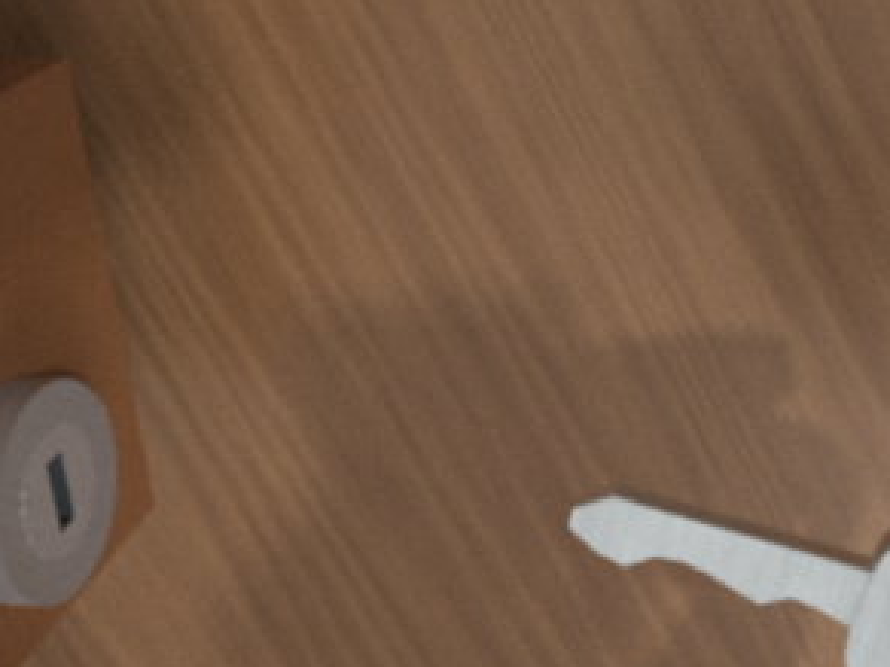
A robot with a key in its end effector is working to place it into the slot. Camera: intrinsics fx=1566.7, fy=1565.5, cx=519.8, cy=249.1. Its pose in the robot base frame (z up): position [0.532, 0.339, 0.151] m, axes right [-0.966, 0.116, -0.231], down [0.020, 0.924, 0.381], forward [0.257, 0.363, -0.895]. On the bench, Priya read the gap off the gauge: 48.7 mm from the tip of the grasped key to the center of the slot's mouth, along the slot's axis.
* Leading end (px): (573, 510)
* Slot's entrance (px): (60, 491)
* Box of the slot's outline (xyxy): [45, 449, 75, 533]
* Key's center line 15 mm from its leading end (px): (745, 561)
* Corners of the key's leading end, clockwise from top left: (578, 494), (573, 512), (568, 527), (573, 508)
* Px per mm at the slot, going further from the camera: 5.6
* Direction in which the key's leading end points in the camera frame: [-0.96, -0.26, 0.12]
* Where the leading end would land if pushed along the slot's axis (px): (58, 483)
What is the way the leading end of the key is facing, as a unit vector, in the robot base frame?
[0.95, -0.31, 0.01]
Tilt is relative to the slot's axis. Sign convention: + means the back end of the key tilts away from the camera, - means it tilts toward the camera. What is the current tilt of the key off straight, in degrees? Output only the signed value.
+9.6
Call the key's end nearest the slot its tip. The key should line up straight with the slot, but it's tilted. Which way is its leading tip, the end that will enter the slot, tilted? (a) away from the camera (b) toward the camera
b
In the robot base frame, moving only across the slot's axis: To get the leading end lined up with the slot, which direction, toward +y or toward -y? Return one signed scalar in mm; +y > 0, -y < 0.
+1
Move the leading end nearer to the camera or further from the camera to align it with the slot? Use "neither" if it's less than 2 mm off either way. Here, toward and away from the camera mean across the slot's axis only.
neither
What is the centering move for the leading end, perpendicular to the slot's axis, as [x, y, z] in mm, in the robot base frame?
[0.0, 0.9, -0.1]
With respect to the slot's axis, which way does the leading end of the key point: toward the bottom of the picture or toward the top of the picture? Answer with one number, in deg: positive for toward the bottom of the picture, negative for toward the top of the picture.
-13.2
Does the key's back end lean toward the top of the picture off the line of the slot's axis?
No
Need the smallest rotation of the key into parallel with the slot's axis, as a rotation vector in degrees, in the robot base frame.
[0, 1, 16]
